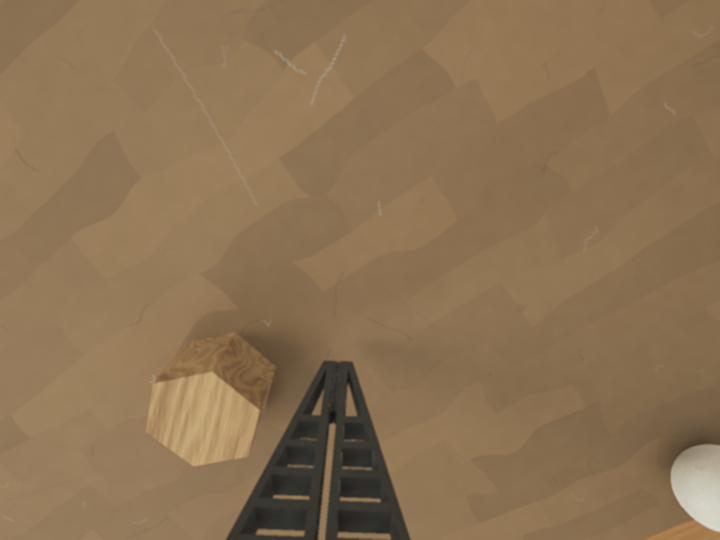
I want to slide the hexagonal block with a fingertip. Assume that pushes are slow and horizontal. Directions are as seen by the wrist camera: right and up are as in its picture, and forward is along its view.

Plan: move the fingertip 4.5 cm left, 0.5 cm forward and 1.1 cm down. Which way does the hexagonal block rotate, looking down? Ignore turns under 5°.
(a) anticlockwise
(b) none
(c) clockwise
b

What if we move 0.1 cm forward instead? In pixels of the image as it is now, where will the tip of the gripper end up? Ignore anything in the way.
(338, 366)
